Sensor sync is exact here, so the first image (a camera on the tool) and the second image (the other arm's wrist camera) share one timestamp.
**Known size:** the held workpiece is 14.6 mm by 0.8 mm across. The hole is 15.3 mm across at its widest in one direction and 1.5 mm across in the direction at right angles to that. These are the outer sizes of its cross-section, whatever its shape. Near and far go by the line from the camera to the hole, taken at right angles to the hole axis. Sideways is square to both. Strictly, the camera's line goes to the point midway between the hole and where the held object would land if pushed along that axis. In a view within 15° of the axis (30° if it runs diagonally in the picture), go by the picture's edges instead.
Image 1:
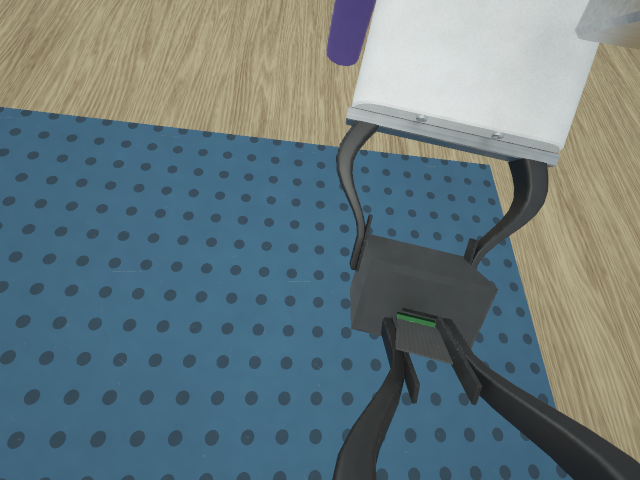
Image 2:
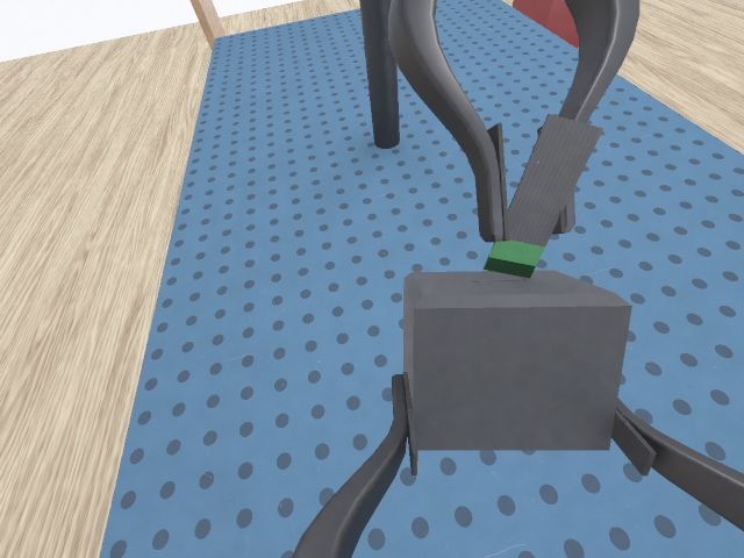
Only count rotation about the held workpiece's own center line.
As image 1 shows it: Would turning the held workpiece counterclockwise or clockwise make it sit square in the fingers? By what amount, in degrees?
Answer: 9° counterclockwise
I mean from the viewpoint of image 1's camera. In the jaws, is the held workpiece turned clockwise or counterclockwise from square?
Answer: clockwise
